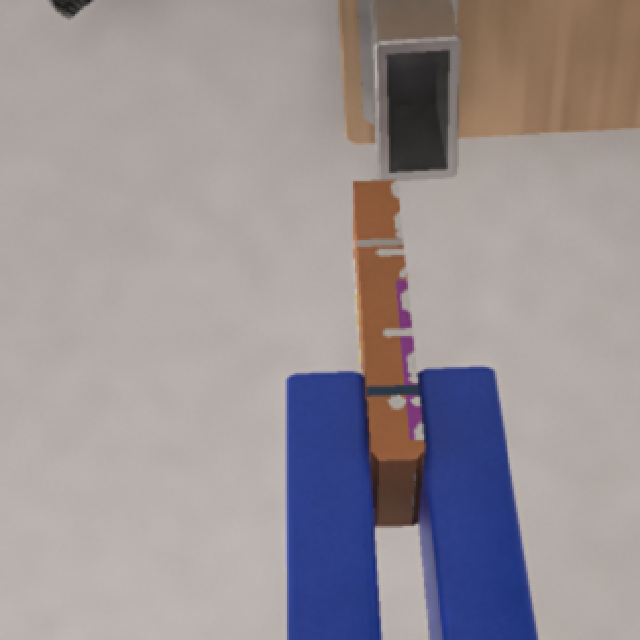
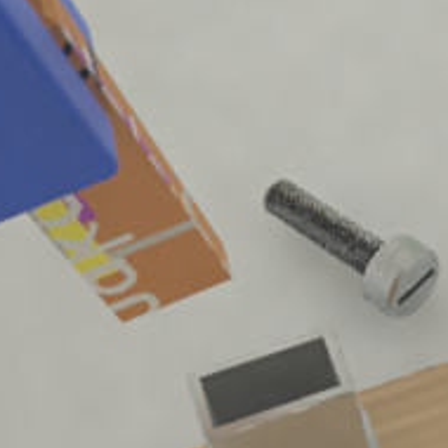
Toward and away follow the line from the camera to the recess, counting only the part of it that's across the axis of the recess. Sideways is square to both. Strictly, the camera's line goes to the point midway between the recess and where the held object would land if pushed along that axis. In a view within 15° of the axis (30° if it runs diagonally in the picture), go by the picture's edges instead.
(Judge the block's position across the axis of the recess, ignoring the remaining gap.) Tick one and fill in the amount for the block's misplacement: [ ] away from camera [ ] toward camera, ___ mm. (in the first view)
Away from camera, 7.7 mm

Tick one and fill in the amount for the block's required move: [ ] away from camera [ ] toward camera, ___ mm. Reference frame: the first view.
Toward camera, 7.7 mm

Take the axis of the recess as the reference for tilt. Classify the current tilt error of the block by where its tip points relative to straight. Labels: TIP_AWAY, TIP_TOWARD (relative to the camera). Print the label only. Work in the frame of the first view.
TIP_TOWARD

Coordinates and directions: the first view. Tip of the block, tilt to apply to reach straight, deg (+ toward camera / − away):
-10°

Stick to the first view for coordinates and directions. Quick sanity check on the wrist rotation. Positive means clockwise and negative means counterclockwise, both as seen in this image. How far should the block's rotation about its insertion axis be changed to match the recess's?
-2°

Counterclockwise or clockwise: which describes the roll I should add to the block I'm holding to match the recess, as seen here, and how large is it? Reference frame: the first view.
Counterclockwise, 2°.

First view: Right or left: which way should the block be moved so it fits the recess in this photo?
right

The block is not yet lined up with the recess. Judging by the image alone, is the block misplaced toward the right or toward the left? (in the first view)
Toward the left
